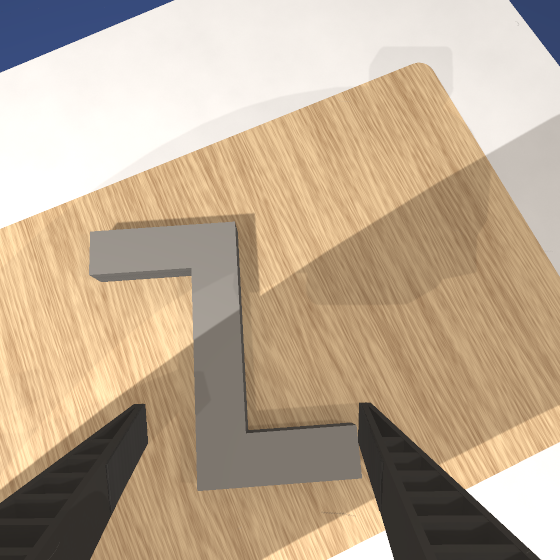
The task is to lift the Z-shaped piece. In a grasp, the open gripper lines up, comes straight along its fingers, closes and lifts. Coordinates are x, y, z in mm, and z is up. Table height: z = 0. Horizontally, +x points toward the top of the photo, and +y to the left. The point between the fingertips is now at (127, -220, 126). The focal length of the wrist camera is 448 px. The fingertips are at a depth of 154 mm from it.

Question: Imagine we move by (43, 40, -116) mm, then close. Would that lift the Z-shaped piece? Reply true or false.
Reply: true

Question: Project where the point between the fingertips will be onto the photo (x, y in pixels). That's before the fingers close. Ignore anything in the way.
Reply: (201, 335)

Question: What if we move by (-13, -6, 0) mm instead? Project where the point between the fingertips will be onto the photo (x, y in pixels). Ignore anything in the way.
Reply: (268, 464)

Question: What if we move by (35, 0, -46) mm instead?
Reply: (259, 335)

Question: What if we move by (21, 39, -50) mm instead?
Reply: (176, 366)

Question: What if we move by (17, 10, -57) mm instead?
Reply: (239, 376)
